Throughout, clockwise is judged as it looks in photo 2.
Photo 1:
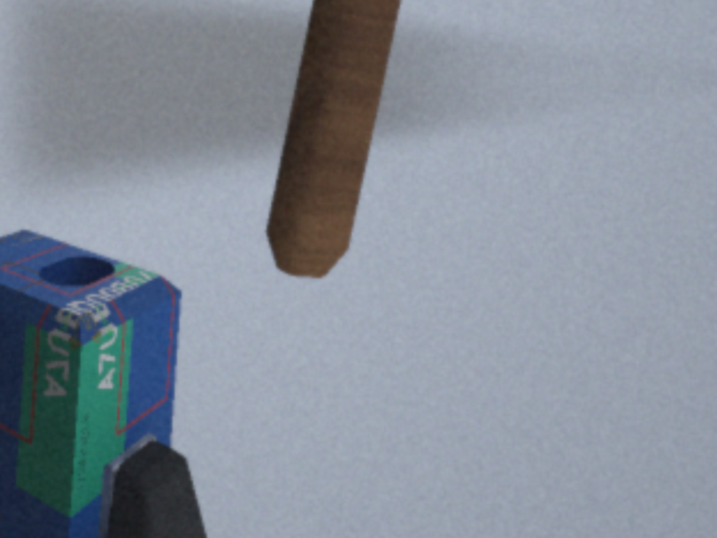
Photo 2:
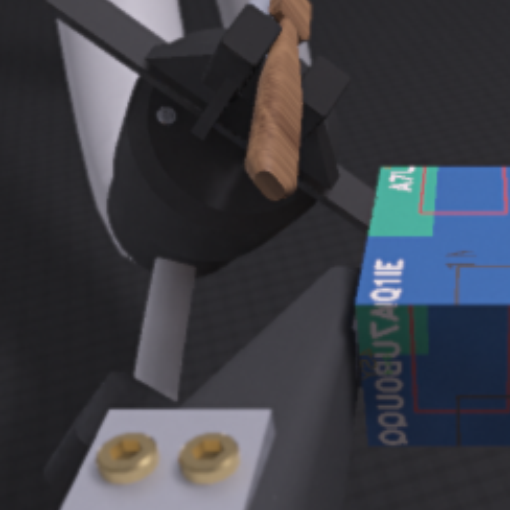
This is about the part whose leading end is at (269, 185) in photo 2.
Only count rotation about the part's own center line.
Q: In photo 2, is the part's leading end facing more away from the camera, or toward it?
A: Toward
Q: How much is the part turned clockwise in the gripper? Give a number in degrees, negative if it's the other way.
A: 20.9
